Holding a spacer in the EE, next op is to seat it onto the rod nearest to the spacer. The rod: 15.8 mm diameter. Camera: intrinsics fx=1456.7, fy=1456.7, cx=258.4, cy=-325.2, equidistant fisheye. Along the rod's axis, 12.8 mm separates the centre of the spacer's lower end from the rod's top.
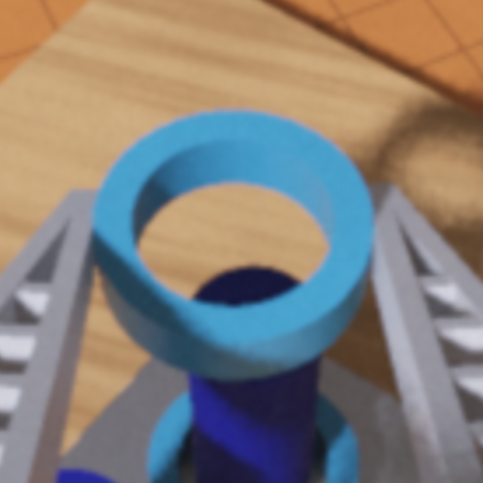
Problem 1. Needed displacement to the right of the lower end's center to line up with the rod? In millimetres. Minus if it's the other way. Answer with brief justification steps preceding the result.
Lower end at (233, 262), rod at (253, 323)
Gap along the axis ≈ 12.8 mm
Pushed straight on, it lands at (234, 319)
Its miss has a component of 19.2 px to the left
Scale that way ≈ 8.88 px/mm
Offset = 19.2 / 8.88 = 2.2 mm
Answer: 2.2
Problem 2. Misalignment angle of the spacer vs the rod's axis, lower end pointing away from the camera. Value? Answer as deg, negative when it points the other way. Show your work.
If it were straight, the spacer would be seen about 31° from end-on
It's seen about 31° from end-on
Its rear end leans 31 - 31 = 0°
Answer: 0
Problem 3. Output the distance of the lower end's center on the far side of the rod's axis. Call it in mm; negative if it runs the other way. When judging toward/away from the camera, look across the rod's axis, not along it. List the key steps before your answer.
Lower end at (233, 262), rod at (253, 323)
Gap along the axis ≈ 12.8 mm
Pushed straight on, it lands at (234, 319)
Its miss has a component of 4.3 px further from the camera
Scale that way ≈ 7.56 px/mm
Offset = 4.3 / 7.56 = 0.6 mm
Answer: 0.6
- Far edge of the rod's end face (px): (253, 264)
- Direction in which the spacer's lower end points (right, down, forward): [0.00, 0.81, 0.59]
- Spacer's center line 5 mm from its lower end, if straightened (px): (233, 238)
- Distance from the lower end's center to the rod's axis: 2.2 mm
